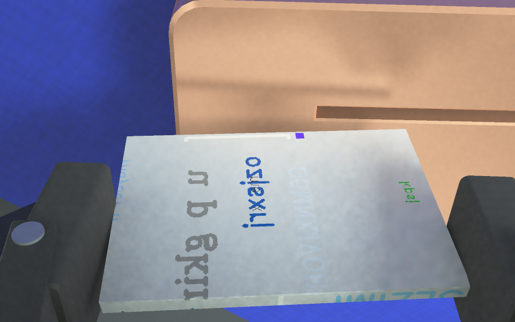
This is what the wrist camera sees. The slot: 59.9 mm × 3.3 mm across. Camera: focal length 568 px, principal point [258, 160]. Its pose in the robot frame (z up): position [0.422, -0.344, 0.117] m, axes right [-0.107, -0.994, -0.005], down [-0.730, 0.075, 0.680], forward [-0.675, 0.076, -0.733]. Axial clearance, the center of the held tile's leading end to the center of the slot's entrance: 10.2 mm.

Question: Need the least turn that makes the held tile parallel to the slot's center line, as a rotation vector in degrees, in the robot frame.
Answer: [-4, 4, 0]
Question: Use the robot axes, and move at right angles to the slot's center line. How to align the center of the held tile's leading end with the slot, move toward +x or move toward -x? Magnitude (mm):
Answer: -x, 5.8 mm
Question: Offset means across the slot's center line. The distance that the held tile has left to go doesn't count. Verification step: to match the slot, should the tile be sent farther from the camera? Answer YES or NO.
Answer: YES
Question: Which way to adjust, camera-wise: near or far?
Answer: Far.
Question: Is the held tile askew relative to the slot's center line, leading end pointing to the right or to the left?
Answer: left
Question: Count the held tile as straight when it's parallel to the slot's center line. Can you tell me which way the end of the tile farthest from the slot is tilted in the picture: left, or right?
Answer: Right
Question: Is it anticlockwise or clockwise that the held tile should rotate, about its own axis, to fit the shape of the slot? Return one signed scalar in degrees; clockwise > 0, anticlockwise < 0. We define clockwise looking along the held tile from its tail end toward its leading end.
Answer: +1
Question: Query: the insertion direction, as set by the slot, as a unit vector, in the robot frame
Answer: [-0.08, 0.01, -1.00]
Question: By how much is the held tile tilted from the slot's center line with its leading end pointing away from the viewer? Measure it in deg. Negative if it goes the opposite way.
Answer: -4
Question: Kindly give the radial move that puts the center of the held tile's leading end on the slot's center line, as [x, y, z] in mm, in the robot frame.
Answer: [-5.8, -40.8, 0.0]
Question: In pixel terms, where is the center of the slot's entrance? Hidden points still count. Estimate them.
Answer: [446, 116]
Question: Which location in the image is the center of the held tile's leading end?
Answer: [268, 137]
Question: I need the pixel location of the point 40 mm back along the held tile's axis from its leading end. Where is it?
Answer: [287, 292]
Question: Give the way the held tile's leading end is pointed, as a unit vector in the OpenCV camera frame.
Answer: [-0.07, -0.66, 0.75]
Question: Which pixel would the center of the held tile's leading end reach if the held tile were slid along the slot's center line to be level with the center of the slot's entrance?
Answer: [267, 111]
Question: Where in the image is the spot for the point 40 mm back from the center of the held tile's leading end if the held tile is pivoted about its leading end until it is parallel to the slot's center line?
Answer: [271, 284]
